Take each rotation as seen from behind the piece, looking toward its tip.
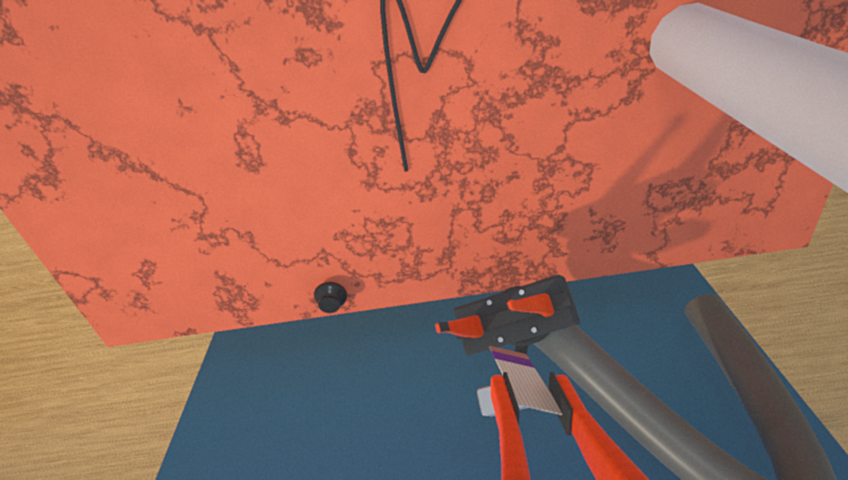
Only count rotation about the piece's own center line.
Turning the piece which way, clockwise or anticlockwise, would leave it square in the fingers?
Anticlockwise
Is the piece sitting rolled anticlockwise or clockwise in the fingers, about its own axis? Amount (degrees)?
15° clockwise
